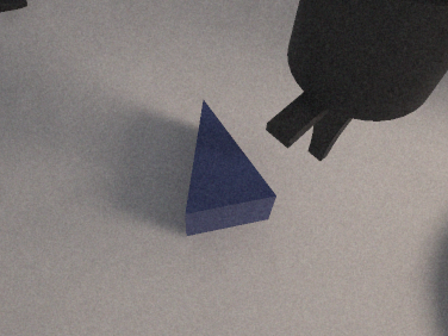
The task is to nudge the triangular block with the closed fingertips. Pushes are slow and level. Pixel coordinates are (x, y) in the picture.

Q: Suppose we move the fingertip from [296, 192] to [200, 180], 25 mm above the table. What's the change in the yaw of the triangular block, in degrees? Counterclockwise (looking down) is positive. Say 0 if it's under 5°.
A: -42
